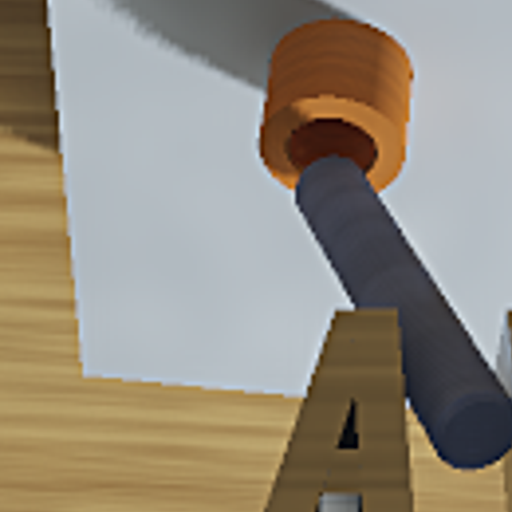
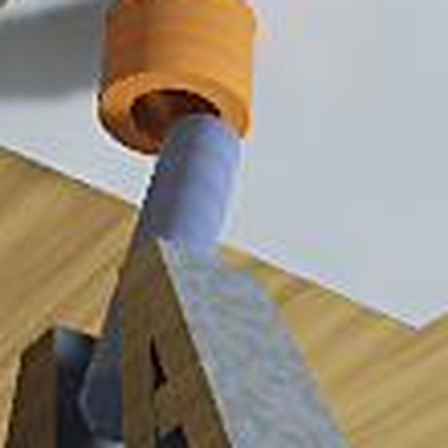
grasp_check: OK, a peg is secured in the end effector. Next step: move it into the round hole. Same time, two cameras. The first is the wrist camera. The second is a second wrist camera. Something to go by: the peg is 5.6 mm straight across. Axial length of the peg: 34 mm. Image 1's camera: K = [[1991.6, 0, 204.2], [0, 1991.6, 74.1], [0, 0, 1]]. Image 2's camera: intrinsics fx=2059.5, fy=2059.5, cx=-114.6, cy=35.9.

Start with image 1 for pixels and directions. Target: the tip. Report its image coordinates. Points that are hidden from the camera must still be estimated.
(328, 187)

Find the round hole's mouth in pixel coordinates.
(331, 150)

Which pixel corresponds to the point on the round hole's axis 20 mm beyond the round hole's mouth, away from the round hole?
(305, 358)

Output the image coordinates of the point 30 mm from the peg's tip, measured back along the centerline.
(456, 396)

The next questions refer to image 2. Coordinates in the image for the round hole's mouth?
(173, 116)

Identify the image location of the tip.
(202, 144)

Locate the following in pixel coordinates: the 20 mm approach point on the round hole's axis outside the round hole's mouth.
(153, 357)

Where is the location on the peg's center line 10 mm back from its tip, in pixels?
(183, 210)

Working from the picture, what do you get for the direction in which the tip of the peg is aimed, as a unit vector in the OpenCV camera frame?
[0.27, -0.41, 0.87]

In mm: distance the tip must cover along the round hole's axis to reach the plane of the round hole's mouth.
1.3 mm

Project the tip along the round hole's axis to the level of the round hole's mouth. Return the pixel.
(203, 130)

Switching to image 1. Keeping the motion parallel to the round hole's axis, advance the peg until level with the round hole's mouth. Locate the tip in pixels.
(330, 175)

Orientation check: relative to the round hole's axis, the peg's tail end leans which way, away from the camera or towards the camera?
Towards

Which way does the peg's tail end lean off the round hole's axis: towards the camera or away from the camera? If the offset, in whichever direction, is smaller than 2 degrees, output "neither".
Towards

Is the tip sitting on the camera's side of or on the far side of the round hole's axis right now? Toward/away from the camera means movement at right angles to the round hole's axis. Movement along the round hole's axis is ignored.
Far side

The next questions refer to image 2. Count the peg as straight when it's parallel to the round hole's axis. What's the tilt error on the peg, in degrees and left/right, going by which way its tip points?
6° right
